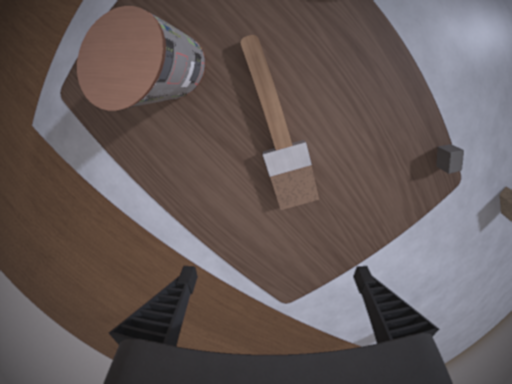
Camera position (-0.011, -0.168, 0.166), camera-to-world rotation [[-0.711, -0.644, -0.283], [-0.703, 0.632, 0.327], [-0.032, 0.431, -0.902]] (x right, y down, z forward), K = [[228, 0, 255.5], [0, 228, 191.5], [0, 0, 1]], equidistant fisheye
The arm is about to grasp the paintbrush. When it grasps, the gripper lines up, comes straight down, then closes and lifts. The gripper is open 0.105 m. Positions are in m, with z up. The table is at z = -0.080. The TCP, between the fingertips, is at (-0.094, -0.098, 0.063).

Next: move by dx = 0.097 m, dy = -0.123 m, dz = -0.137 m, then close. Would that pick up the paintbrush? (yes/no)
yes
